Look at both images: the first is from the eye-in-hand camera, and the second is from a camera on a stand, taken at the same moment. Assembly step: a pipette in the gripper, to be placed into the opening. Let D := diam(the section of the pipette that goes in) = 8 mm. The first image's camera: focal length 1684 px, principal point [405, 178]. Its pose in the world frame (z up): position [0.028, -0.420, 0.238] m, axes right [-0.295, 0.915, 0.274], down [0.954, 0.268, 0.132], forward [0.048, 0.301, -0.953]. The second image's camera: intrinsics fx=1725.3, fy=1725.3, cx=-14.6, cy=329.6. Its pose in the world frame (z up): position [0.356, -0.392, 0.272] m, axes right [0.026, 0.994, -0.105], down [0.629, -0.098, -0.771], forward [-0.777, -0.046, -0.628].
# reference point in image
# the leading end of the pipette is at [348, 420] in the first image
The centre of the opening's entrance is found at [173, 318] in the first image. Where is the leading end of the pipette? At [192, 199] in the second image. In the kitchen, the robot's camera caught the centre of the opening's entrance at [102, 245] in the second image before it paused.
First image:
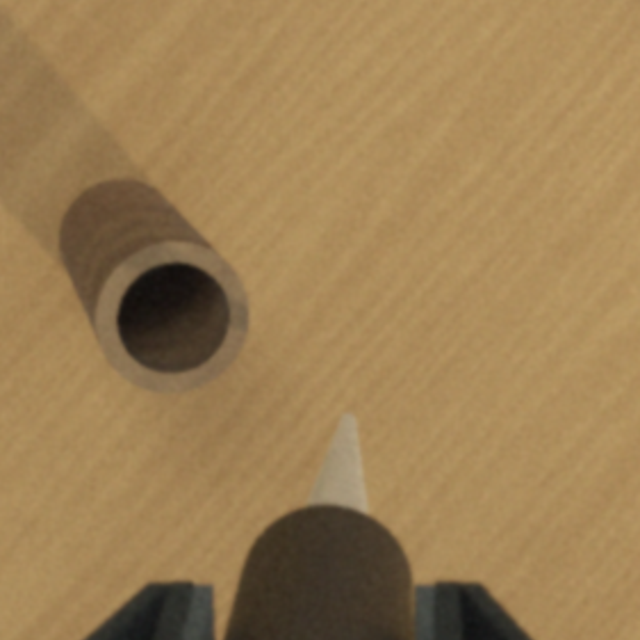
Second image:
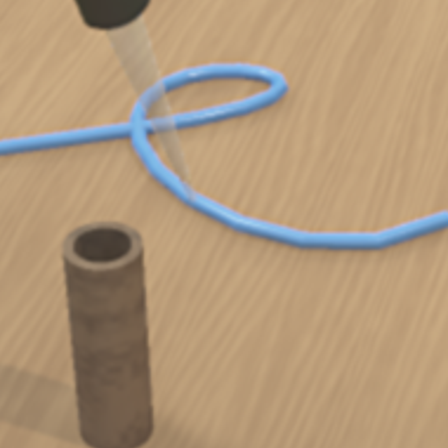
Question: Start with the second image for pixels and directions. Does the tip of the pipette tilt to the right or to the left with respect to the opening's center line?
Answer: Right
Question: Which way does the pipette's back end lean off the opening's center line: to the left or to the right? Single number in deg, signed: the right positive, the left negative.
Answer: -15
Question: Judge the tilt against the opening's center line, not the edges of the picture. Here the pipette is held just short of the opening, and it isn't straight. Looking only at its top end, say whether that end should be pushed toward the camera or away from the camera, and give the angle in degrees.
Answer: Away from the camera, 5°
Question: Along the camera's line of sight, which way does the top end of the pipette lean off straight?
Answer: Toward the camera
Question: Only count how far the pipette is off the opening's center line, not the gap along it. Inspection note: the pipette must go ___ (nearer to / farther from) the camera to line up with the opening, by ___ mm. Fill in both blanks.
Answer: Farther from, 2.7 mm
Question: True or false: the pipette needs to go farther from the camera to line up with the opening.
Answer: True
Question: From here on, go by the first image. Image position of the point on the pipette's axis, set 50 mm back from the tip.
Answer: [326, 588]
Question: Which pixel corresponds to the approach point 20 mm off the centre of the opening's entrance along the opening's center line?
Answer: [202, 360]
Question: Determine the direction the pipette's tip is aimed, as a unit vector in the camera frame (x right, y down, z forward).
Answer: [0.00, -0.12, 0.99]
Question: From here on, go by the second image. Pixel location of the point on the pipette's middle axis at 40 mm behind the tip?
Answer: [132, 48]
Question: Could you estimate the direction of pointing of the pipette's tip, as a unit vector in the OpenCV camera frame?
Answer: [0.36, 0.67, 0.65]
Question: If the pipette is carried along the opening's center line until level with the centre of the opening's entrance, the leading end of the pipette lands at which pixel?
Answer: [194, 247]
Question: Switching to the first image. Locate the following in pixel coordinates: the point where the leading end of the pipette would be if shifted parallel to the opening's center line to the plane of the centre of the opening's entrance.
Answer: [322, 391]
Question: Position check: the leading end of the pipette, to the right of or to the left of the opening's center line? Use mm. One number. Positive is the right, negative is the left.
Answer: 17.0
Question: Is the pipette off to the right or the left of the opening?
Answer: It's off to the right.
